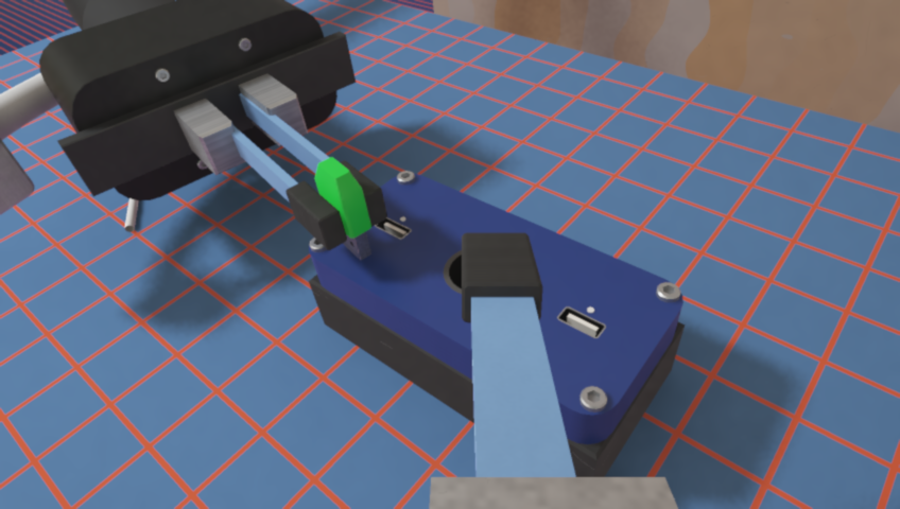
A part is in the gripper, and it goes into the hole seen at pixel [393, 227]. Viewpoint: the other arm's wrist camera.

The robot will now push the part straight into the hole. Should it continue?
Not yet. Turn the part 12° counterclockwise, as seen from its rear end. Move the part 13.7 mm right and 10.0 mm farther from the camera. Then push it straight in.
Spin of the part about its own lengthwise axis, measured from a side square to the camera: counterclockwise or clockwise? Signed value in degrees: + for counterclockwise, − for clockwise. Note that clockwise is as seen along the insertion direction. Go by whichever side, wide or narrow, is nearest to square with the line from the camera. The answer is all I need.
22
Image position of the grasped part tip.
[356, 248]
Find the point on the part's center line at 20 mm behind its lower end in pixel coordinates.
[343, 203]
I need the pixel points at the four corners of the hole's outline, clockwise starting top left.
[375, 225], [385, 217], [411, 230], [401, 238]
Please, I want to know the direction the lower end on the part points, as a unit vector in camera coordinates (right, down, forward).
[0.08, 0.70, 0.71]
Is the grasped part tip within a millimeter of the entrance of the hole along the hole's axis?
No
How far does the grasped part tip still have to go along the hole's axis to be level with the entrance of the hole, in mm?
3.2 mm
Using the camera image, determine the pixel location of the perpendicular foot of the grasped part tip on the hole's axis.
[391, 221]
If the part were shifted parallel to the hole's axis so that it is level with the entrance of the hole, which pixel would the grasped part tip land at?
[358, 255]
